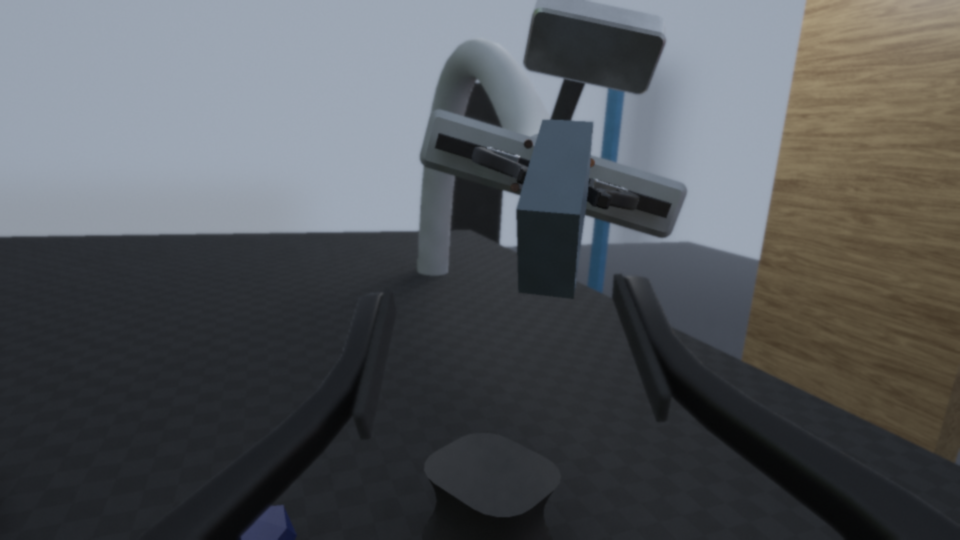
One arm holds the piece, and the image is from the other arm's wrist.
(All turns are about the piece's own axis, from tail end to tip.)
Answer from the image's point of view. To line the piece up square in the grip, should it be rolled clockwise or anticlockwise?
Clockwise

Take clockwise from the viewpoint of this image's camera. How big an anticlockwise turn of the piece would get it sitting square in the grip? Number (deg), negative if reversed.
-16

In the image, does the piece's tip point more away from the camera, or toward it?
Toward
